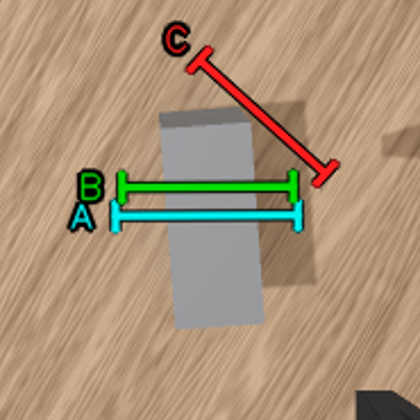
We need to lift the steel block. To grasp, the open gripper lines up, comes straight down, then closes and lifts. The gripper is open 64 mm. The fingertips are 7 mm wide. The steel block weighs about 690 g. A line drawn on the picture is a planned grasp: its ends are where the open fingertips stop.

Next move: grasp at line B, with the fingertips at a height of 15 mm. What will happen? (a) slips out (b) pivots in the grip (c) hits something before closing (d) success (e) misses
d
